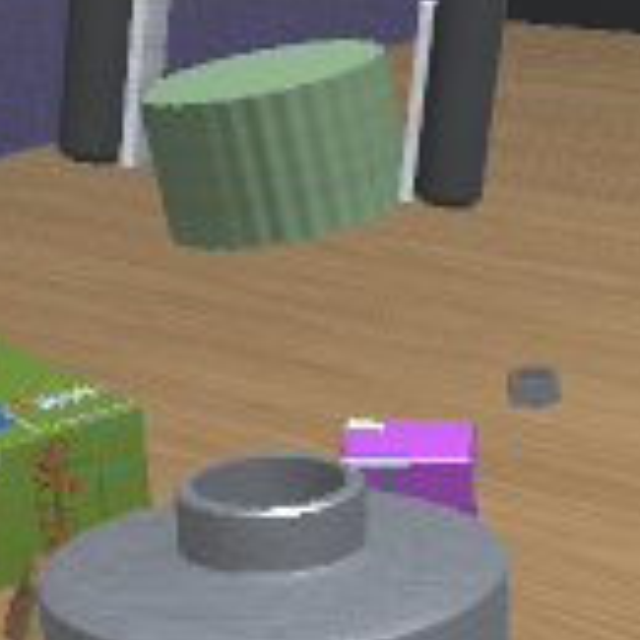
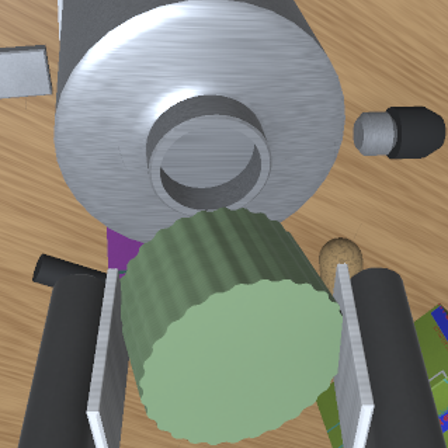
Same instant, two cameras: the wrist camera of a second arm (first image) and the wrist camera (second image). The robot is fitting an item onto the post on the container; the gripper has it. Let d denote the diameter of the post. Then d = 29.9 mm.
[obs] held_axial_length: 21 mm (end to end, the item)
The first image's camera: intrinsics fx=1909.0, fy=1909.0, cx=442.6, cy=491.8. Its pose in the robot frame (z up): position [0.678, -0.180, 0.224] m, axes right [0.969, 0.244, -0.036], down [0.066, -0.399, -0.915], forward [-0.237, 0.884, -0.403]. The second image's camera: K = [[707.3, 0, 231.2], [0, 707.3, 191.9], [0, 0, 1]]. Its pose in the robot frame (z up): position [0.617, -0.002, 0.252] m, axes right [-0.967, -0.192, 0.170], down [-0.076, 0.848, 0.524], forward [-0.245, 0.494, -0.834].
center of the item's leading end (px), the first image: [290, 210]
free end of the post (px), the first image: [269, 480]
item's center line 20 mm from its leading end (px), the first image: [261, 76]
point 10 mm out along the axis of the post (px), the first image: [266, 419]
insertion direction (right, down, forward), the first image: [0.02, 0.95, 0.32]
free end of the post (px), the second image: [211, 170]
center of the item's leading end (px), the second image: [212, 289]
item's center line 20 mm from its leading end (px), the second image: [246, 364]
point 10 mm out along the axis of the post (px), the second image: [217, 195]
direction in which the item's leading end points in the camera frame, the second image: [-0.31, -0.51, 0.81]
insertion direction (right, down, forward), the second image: [-0.16, -0.60, 0.79]
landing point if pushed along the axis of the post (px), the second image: [186, 160]
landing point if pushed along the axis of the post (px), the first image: [304, 487]
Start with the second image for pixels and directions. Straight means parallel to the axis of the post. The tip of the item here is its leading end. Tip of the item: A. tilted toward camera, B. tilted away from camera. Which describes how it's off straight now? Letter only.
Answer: B
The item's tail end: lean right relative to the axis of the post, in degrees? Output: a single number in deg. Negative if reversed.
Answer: 9.2
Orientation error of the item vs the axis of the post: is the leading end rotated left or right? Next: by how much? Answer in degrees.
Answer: left, 9.2°
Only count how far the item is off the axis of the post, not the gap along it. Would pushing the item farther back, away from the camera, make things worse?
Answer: No
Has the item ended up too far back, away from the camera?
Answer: No
